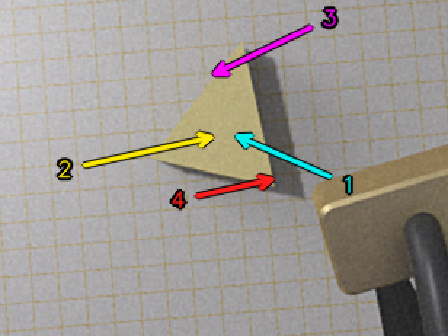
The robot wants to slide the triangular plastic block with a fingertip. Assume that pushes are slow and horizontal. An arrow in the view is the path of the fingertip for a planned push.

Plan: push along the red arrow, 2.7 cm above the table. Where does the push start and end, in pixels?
From (197, 195) to (271, 179)

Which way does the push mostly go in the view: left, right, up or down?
right

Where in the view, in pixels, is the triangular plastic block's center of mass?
(223, 130)

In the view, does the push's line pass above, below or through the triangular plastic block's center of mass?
Below it

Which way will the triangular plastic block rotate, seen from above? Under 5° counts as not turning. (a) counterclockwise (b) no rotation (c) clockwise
a
